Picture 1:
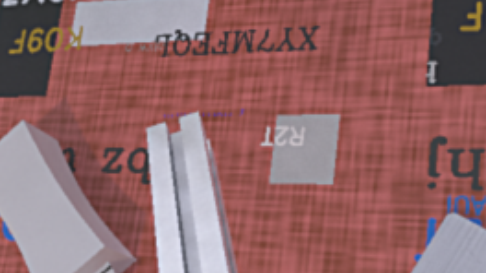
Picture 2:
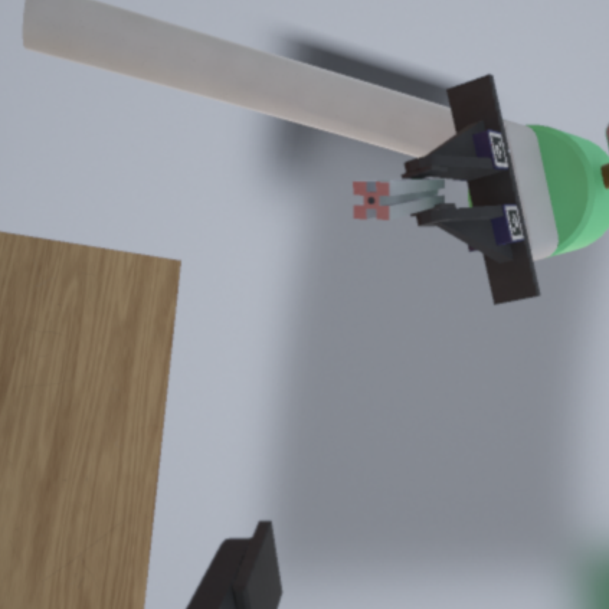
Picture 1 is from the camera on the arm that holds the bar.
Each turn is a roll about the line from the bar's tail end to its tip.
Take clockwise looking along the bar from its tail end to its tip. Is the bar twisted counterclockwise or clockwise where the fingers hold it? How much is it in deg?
counterclockwise, 15 degrees
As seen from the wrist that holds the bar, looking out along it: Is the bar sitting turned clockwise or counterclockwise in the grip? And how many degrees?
counterclockwise, 15 degrees
